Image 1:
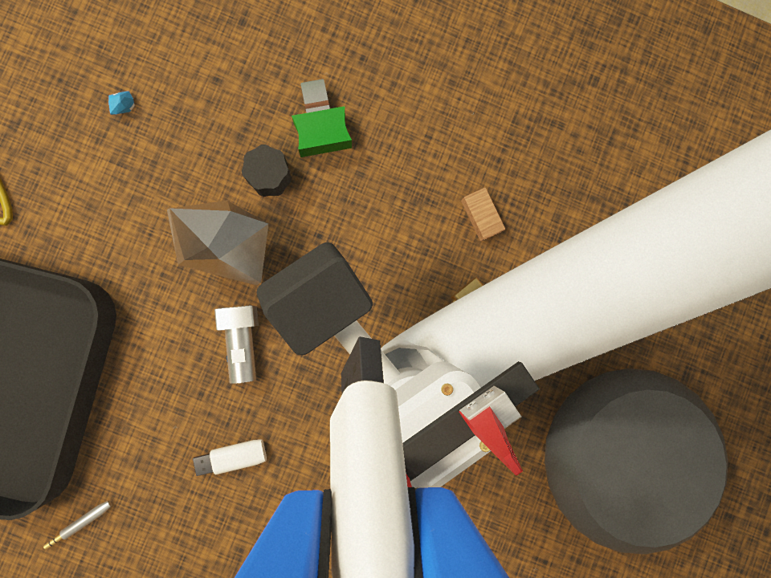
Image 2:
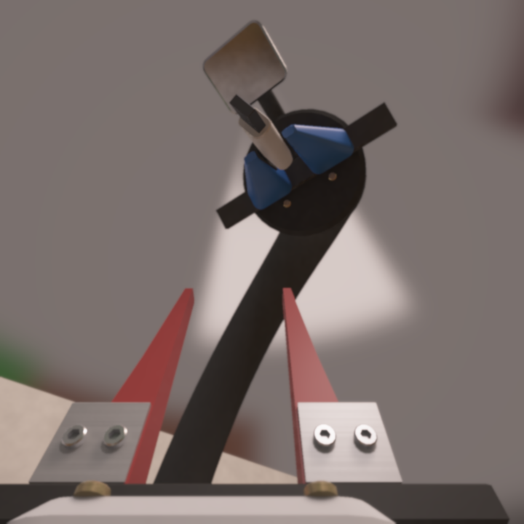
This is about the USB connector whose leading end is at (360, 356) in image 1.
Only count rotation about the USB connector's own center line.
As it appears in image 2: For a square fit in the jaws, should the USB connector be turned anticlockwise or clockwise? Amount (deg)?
clockwise, 20°
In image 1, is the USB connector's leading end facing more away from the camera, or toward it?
away
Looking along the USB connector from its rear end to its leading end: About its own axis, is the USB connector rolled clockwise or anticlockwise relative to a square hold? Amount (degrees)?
clockwise, 20°
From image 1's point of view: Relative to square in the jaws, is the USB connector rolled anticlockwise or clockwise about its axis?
clockwise
